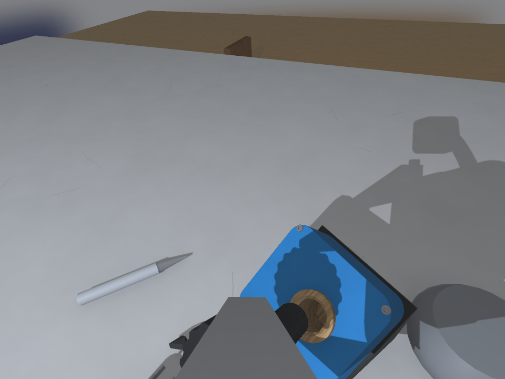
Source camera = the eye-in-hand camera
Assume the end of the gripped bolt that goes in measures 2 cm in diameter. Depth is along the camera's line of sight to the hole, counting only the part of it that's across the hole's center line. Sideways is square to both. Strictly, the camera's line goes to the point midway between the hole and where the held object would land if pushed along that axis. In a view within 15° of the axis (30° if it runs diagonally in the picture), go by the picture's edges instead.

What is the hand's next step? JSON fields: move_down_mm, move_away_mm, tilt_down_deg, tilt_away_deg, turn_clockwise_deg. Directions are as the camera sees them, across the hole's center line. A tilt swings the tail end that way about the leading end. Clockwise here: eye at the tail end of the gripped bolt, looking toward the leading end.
{"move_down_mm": -0.7, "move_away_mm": 1.0, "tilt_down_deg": -17, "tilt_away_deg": 0, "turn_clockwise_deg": 0}
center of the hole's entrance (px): (309, 315)
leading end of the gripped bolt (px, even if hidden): (293, 318)
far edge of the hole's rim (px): (295, 317)
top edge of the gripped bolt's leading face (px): (288, 303)
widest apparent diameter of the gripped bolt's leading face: 33 px
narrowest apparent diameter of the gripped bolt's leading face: 25 px
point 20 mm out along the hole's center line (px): (295, 317)
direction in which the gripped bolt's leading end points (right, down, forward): [0.53, 0.01, 0.85]
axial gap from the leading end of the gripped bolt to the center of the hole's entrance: 25 mm
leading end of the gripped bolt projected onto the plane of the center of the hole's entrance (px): (310, 316)
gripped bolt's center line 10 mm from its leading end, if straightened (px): (284, 319)
